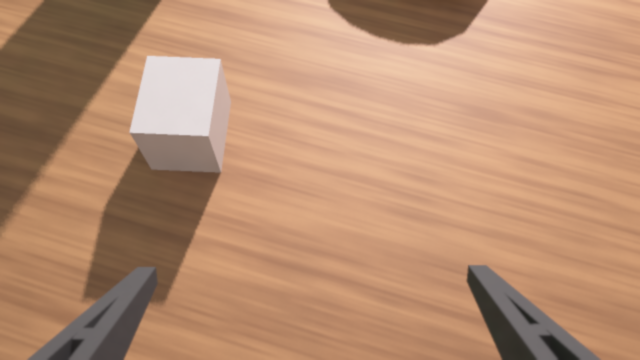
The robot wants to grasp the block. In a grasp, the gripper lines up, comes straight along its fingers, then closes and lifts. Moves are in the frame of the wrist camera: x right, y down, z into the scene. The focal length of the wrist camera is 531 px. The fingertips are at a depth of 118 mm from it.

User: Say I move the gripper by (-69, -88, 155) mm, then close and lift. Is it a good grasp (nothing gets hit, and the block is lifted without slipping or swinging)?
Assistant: No.
